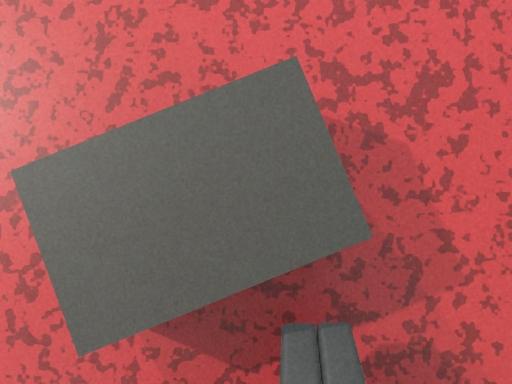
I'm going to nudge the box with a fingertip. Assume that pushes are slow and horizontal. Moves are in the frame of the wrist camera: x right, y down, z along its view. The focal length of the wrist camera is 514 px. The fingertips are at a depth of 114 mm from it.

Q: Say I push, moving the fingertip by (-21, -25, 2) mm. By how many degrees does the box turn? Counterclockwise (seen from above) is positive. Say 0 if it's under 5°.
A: 0

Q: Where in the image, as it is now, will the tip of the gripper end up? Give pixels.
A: (222, 239)

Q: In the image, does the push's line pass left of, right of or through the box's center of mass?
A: Through it
